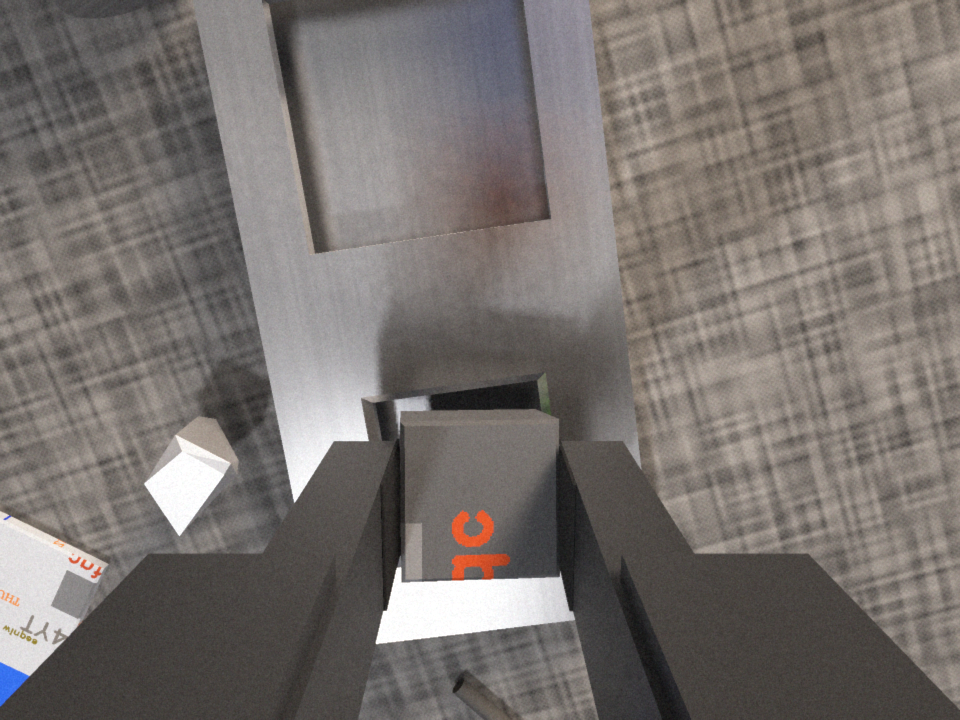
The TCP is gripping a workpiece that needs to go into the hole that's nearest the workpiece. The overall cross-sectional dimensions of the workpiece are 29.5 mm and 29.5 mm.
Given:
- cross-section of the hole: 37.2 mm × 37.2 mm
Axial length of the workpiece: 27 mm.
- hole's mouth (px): (466, 473)
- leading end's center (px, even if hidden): (468, 477)
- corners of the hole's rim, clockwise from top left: (371, 405), (537, 382), (559, 539), (398, 559)
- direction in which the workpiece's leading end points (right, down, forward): [-0.10, 0.00, 1.00]
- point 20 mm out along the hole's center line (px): (461, 508)
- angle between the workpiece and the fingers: 12.1 degrees
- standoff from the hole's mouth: 4.5 mm
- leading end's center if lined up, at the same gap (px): (465, 480)
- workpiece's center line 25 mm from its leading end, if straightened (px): (463, 524)
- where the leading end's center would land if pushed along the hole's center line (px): (469, 470)
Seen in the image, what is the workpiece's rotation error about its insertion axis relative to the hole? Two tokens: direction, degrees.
clockwise 8.4
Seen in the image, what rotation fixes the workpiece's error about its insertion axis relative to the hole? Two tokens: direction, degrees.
anticlockwise 8.4
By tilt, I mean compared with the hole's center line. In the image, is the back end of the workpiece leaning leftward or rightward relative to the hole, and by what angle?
Rightward, 6.0°
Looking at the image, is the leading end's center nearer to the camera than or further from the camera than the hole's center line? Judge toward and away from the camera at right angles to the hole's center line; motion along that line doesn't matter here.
nearer
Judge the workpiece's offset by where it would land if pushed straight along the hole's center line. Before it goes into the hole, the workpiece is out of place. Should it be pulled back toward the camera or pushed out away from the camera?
Pushed out
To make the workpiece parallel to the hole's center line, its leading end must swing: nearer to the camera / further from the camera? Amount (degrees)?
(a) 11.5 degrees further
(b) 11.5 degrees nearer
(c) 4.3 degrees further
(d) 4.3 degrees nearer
b
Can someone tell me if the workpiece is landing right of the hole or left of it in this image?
It's landing right of it.
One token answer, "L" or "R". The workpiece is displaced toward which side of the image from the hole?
R
